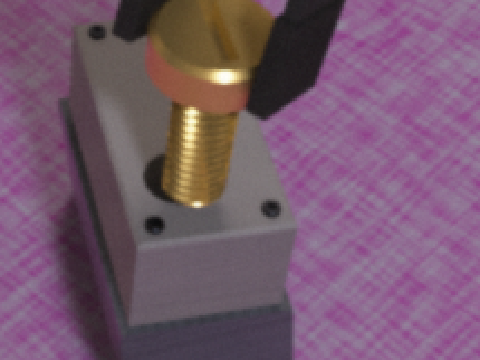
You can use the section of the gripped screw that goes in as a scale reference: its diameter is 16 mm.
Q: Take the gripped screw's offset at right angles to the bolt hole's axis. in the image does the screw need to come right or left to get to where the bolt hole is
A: left
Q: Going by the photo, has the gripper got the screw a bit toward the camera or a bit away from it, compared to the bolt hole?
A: A bit toward the camera, 7 mm.
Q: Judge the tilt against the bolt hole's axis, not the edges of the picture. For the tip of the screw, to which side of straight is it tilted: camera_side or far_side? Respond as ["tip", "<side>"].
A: ["tip", "camera_side"]
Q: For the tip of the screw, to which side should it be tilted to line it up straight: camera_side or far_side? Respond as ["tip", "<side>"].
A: ["tip", "far_side"]
